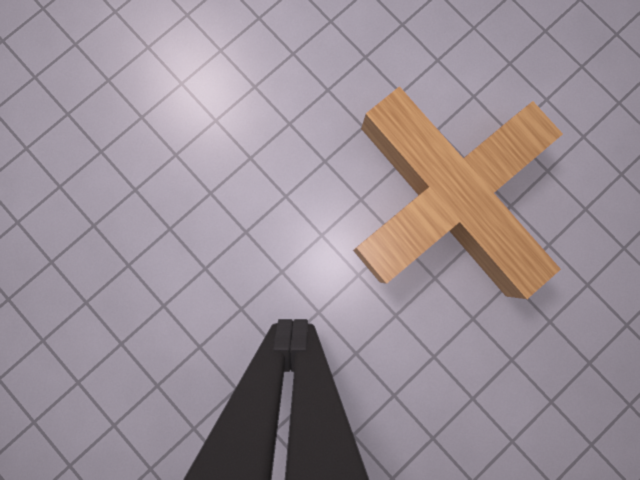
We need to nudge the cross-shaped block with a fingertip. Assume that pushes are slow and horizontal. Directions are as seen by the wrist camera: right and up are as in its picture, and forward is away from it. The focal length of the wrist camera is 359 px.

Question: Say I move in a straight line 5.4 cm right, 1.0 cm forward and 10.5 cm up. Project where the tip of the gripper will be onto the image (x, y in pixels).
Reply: (413, 94)

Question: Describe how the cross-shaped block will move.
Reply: It slides, and turns clockwise by about 55° (seen from above).
